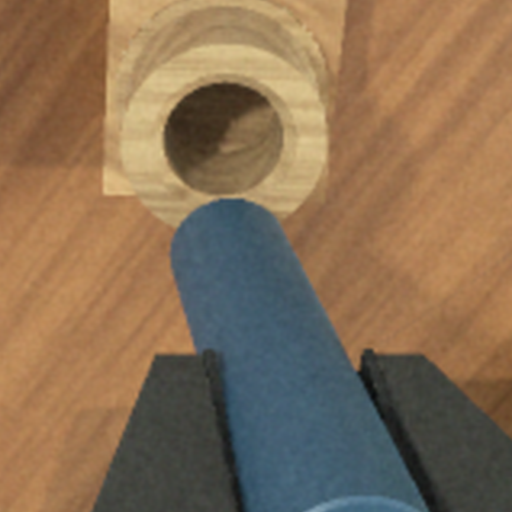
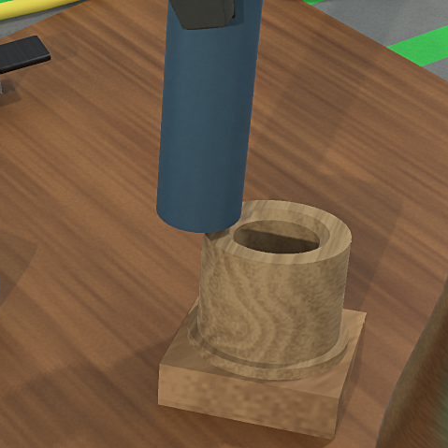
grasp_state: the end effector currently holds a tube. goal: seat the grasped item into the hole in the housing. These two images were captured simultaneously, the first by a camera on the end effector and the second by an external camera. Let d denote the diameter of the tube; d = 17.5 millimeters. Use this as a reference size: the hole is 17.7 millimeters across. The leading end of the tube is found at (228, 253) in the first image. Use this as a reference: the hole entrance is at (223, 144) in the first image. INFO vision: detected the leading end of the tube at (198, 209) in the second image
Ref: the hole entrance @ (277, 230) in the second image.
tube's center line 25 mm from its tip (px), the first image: (254, 320)
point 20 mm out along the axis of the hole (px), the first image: (225, 193)
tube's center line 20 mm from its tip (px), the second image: (205, 123)
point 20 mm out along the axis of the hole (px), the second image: (285, 138)
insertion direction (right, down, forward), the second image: [-0.01, 0.88, 0.47]
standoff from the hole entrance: 2.7 mm
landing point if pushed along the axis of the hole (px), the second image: (197, 221)
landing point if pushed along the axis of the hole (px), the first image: (227, 245)
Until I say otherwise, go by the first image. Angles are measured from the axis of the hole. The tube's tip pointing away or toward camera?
away
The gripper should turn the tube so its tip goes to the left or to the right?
So the tip goes to the right.
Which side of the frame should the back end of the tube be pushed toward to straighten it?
Left
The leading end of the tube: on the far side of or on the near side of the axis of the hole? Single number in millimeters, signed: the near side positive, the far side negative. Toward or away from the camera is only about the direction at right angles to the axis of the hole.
-16.2
